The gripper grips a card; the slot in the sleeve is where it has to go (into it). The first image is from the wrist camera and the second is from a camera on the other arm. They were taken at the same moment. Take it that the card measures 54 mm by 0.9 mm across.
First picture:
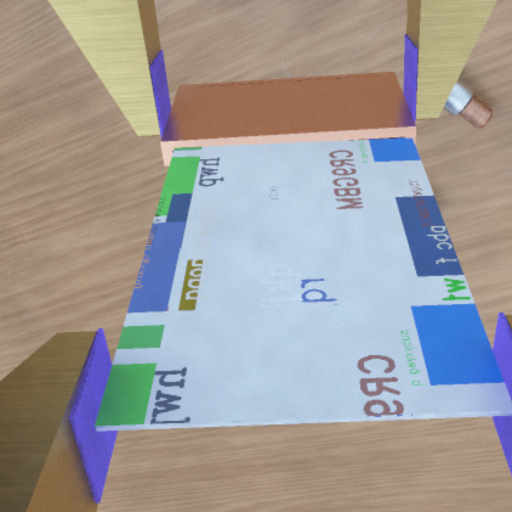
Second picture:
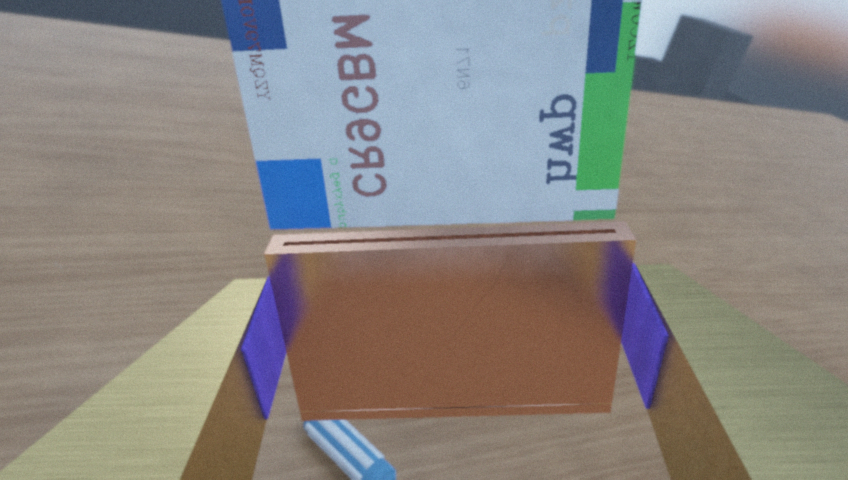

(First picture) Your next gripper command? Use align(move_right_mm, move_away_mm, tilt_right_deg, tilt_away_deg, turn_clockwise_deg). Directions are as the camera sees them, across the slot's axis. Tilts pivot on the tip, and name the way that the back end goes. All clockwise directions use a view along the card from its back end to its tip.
align(-1.1, 2.2, 0, 0, -1)
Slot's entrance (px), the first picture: (288, 146)
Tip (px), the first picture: (293, 144)
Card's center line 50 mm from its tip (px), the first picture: (298, 266)
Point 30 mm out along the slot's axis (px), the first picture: (290, 209)
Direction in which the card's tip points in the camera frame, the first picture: [-0.01, -0.58, 0.81]
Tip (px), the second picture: (439, 223)
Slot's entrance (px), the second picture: (447, 237)
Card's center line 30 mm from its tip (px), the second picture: (430, 23)
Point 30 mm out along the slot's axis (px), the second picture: (440, 49)
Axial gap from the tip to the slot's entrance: 4 mm
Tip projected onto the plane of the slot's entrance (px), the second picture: (440, 244)
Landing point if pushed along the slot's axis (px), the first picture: (293, 137)

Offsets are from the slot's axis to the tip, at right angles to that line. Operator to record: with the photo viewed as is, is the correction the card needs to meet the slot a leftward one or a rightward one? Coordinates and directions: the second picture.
Rightward

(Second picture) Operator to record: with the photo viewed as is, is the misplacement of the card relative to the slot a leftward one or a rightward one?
Leftward
